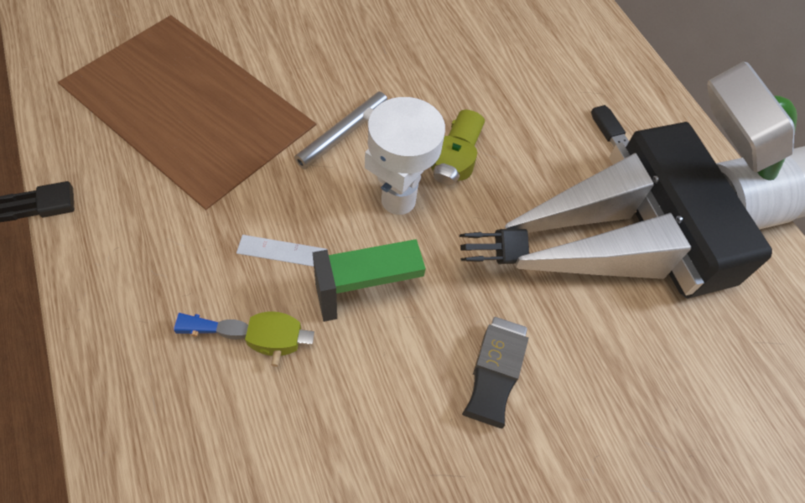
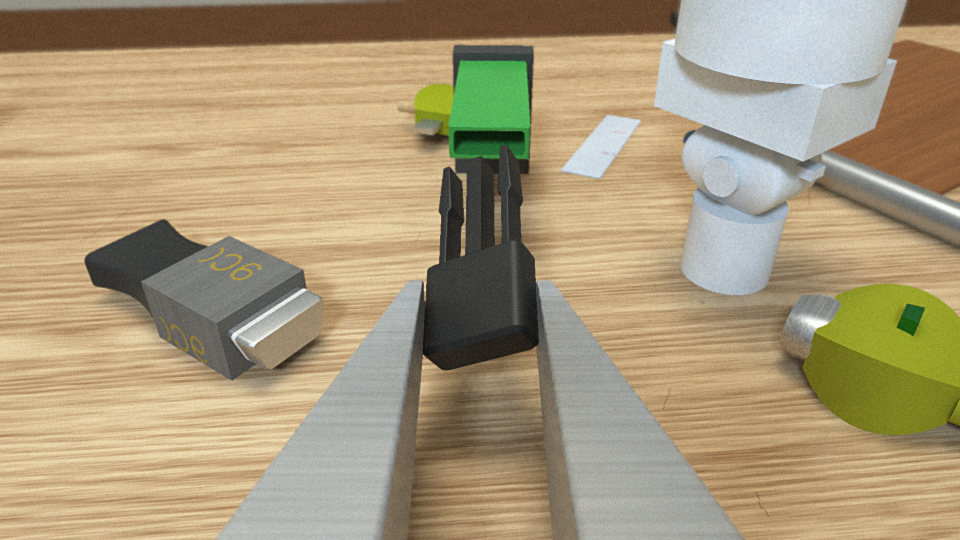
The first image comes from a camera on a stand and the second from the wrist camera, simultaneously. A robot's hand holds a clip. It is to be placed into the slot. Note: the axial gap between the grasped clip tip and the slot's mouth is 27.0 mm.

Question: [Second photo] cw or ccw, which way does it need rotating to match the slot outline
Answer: cw
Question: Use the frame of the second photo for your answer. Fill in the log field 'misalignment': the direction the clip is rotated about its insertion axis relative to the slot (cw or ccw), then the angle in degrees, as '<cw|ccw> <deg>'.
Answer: ccw 28
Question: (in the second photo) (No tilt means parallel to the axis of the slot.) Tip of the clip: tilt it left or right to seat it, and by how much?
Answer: Right by 3°
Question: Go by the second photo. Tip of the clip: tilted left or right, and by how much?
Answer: Left by 3°
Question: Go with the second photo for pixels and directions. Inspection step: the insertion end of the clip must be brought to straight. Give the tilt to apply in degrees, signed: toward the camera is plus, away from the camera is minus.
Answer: -20°
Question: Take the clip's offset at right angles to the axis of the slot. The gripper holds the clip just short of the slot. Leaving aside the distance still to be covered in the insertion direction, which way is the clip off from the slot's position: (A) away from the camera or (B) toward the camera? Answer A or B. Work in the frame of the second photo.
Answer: B
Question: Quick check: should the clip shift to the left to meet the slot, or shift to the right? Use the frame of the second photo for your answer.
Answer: It should shift to the right.
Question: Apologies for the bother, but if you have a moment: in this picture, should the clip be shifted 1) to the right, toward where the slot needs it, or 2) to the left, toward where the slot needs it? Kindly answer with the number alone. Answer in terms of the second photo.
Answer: 1
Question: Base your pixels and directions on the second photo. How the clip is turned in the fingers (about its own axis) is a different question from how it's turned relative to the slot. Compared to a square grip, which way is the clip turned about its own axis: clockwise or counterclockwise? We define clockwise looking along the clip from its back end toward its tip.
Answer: counterclockwise
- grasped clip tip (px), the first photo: (462, 247)
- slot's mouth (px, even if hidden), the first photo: (420, 257)
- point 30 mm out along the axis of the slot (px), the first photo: (465, 249)
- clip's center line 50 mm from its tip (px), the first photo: (523, 246)
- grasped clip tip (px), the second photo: (480, 165)
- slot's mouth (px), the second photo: (489, 142)
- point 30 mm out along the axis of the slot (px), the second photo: (486, 193)
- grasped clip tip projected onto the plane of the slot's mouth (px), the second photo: (483, 122)
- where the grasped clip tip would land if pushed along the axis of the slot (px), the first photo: (422, 254)
